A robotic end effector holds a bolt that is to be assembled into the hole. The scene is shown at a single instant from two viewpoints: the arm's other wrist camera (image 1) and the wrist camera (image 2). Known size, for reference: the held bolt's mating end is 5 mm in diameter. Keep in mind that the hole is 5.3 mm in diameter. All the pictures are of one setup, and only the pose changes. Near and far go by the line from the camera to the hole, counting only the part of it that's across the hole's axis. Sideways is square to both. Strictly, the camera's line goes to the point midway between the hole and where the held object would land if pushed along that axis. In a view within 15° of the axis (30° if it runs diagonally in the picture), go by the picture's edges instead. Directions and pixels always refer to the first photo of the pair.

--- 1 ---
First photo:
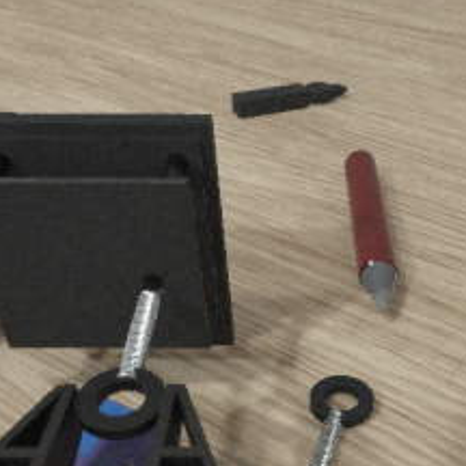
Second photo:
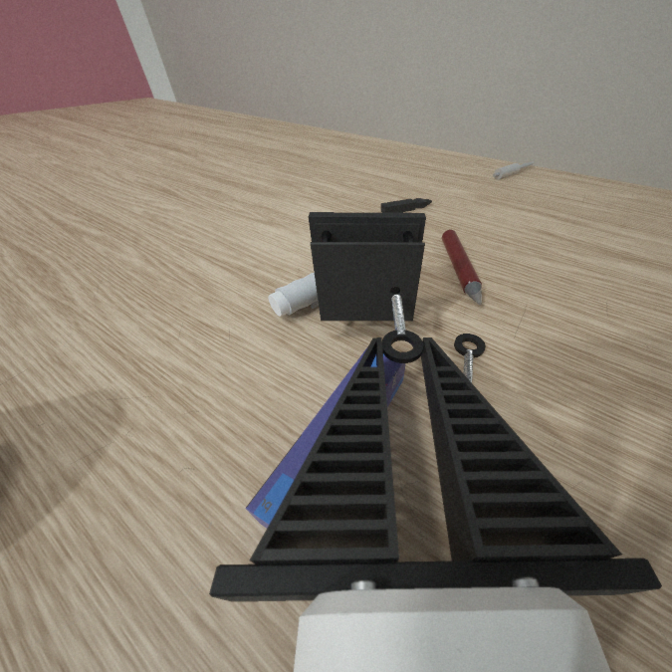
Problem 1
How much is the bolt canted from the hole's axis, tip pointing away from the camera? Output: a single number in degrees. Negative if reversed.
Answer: 0

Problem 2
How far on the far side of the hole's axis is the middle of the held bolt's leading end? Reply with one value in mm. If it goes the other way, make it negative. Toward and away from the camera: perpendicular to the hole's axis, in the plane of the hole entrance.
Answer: 0
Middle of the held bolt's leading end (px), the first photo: (149, 298)
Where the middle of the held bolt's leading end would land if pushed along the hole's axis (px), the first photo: (153, 284)

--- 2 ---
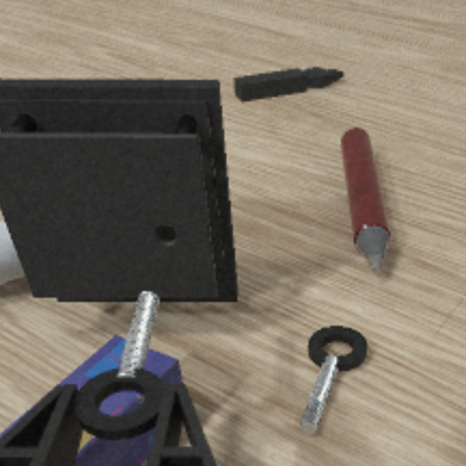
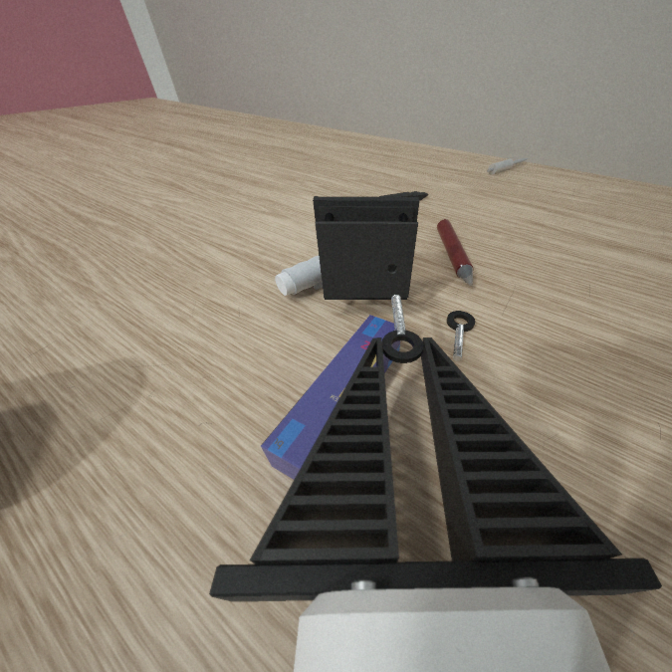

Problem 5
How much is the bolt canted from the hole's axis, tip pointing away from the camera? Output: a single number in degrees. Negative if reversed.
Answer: 0

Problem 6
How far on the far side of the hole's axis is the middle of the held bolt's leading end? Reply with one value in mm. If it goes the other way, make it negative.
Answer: 0
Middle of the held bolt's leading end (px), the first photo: (149, 299)
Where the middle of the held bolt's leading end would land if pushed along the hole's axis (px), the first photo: (166, 235)

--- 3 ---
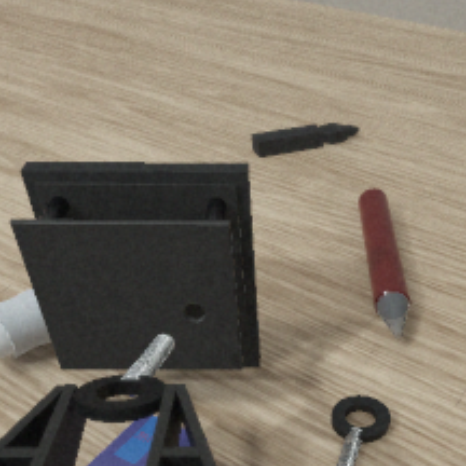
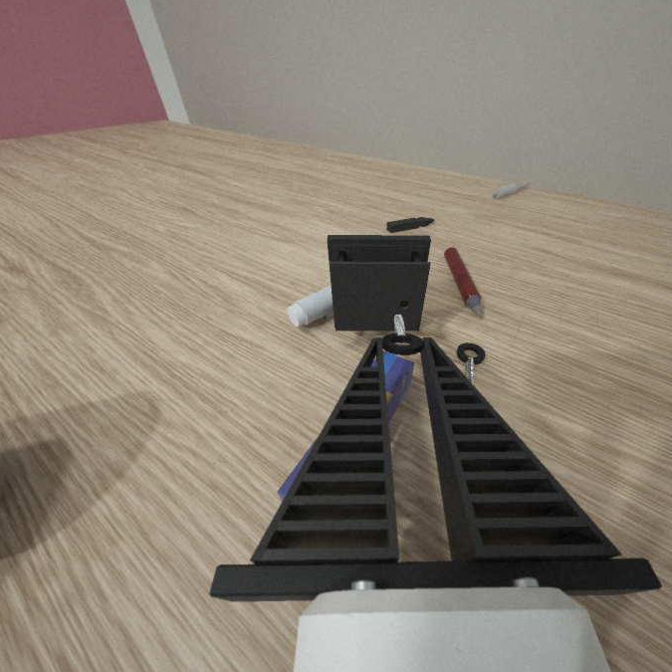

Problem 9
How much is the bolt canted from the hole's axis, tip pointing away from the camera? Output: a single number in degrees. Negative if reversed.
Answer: 18

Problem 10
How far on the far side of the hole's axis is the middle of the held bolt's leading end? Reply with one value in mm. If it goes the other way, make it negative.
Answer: -2
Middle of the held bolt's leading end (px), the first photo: (165, 343)
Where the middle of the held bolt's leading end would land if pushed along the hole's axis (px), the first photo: (174, 303)

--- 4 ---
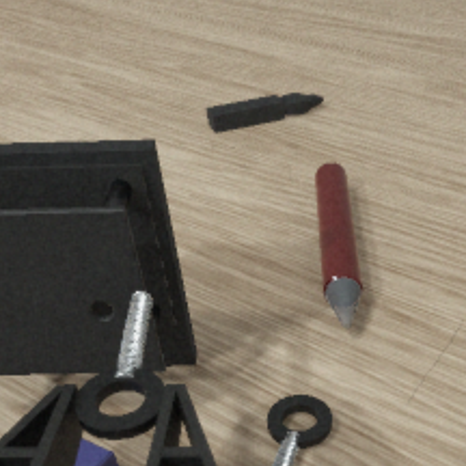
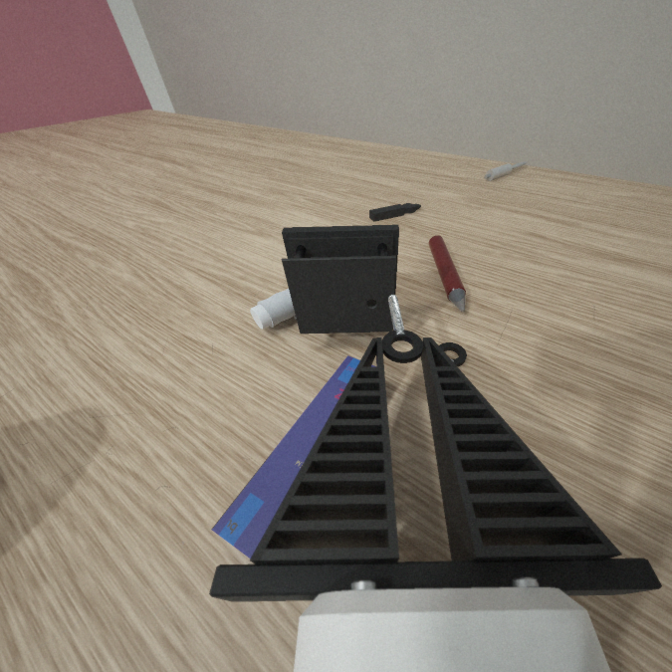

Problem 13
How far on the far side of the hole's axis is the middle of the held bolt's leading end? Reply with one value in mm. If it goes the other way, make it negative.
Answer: -8
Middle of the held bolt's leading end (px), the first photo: (142, 299)
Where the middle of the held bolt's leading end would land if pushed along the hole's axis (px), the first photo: (142, 297)

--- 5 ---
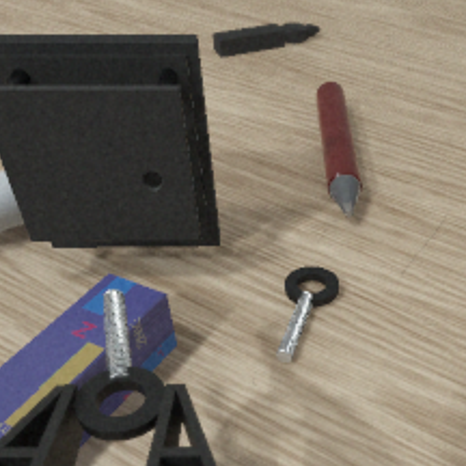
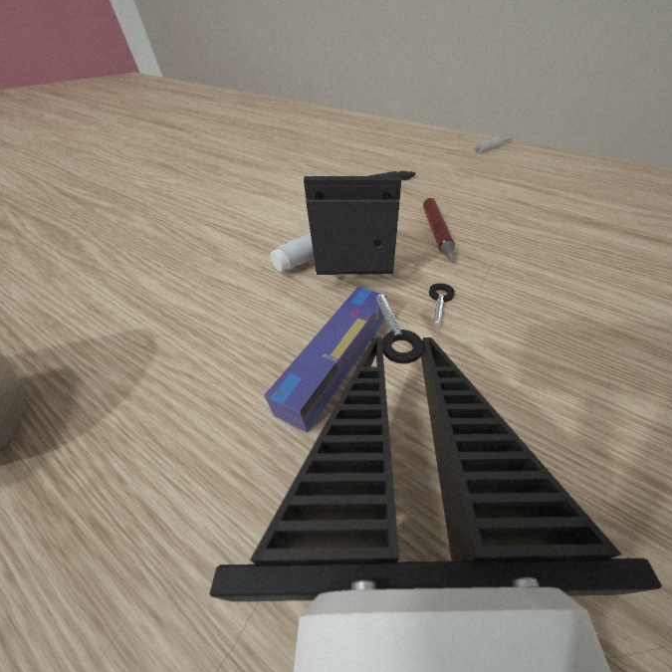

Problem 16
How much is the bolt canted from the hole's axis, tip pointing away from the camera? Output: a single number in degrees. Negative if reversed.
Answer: 5

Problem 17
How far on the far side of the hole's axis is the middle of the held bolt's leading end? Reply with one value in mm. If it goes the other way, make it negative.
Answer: -2
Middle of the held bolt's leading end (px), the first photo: (114, 297)
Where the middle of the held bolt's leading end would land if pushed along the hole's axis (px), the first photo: (145, 173)

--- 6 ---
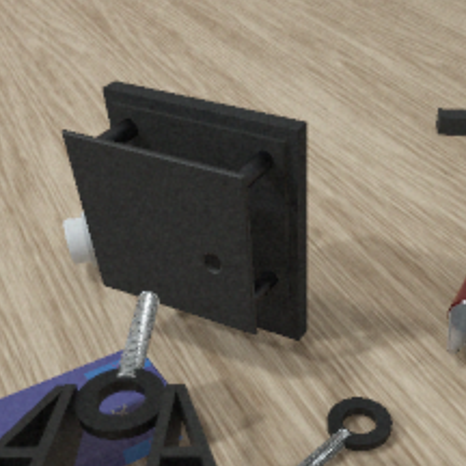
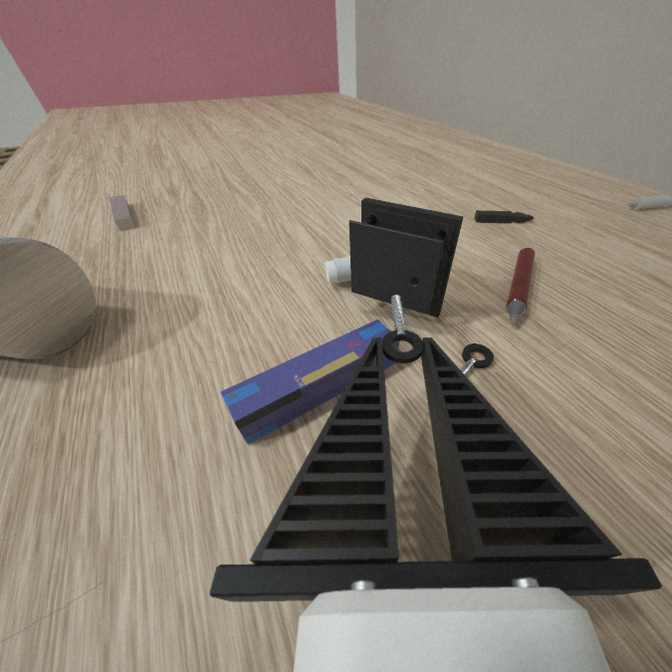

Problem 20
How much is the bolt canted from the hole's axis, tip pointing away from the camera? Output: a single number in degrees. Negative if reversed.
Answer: 19

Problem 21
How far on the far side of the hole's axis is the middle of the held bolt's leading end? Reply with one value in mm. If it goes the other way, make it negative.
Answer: -2
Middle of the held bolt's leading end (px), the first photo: (149, 299)
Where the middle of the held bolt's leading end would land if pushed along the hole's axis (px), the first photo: (205, 248)
